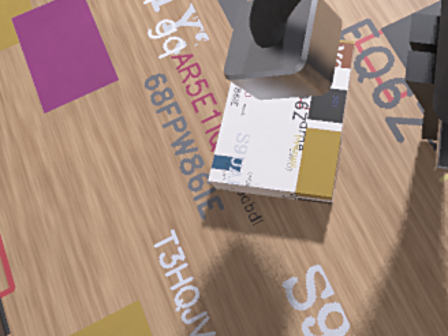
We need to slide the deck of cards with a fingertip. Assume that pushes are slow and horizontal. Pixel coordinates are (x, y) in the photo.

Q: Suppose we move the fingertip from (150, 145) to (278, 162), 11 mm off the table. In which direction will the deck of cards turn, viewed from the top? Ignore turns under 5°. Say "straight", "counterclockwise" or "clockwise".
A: counterclockwise
